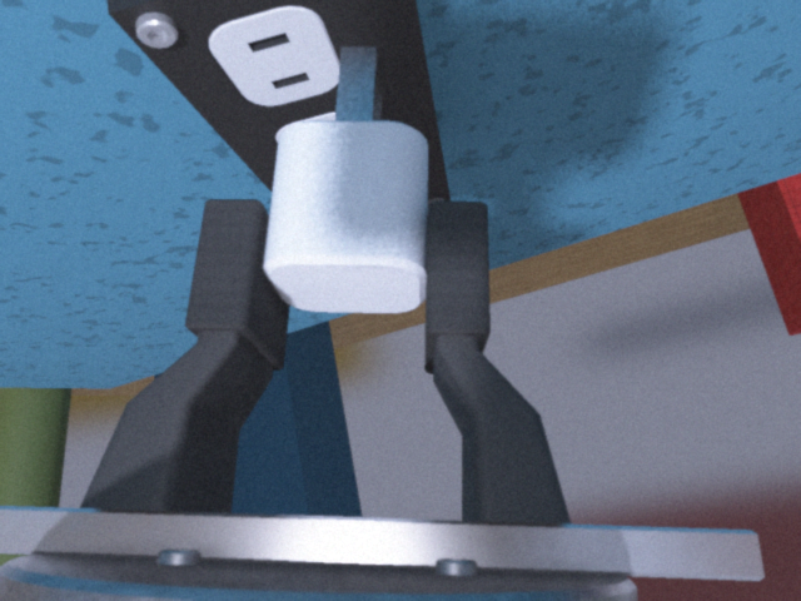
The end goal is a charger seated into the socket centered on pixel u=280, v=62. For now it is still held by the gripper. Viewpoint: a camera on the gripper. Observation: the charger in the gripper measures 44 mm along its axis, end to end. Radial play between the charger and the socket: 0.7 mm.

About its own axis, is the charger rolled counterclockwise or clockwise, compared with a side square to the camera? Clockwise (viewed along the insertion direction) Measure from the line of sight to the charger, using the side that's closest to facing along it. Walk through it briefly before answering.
Across its tip, its midline runs from [346, 73] to [379, 73]
Square to the camera, that would run from [345, 71] to [379, 75]
So it's rolled about 8° counterclockwise
Answer: Counterclockwise
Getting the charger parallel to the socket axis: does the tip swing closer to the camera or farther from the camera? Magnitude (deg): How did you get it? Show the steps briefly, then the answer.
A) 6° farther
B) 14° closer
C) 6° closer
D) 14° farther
If it were straight, the charger would be seen about 55° from end-on
It's seen about 49° from end-on
Its rear end leans 55 - 49 = 6° closer to the camera, so its tip points farther from the camera
Answer: C
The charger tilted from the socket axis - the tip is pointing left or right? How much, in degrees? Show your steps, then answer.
Tip at [362, 73]
30 mm back along its center line: [353, 212]
If it were straight, that would be at [392, 218]
The difference has a component of 38.3 px left
At about 5.69 px/mm, that's 38.3 / 5.69 = 6.7 mm
Its rear end leans asin(6.7 / 30) = 13° that way, so its tip points right
Answer: 13° right
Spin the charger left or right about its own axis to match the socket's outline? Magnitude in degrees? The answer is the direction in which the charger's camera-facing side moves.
7° left
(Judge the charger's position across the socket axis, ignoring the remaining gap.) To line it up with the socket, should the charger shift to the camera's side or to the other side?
the other side
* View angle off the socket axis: 53°
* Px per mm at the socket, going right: 5.0
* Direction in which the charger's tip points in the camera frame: [0.03, -0.94, 0.35]
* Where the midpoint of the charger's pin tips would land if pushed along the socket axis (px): [354, 33]
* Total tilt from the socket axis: 14°
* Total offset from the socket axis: 16.2 mm
